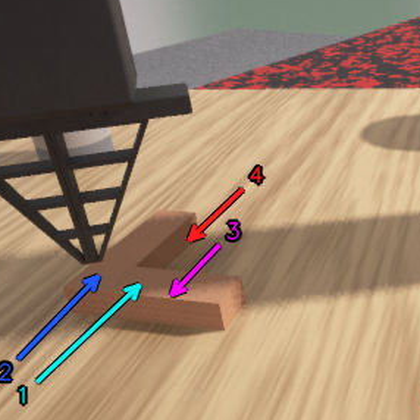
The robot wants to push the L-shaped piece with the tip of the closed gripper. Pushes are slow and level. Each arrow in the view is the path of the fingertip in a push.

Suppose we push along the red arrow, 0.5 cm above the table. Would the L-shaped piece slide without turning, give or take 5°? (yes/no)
yes
